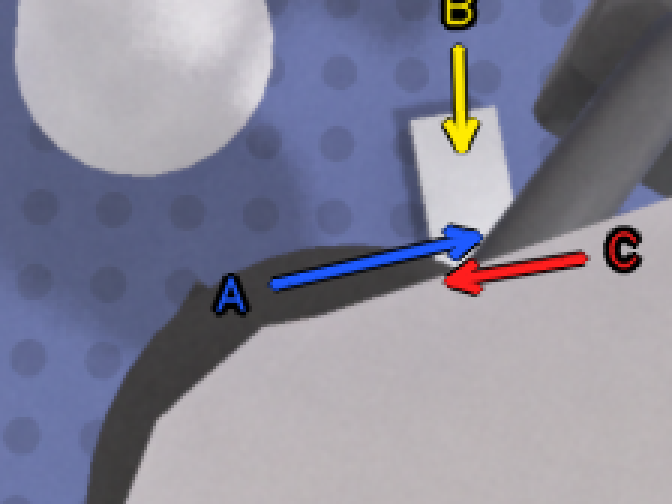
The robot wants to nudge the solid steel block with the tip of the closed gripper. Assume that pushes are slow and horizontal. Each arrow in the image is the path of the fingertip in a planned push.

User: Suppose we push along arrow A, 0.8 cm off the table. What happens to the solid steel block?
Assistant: It slides, and turns counterclockwise by about 50° (seen from above).
